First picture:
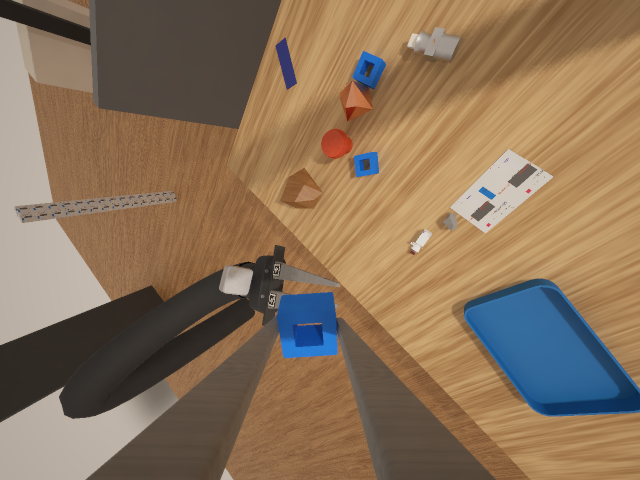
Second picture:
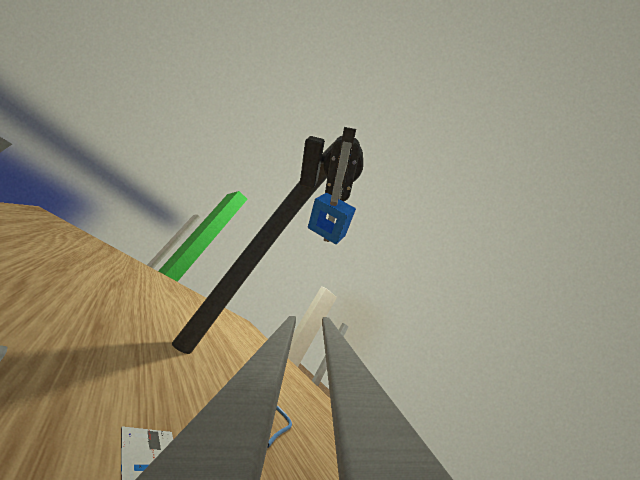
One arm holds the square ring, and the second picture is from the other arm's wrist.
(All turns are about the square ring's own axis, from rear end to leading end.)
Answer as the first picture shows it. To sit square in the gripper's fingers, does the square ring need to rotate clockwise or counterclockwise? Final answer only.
clockwise
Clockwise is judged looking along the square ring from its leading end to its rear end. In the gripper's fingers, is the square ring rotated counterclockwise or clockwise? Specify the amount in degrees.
clockwise, 7°
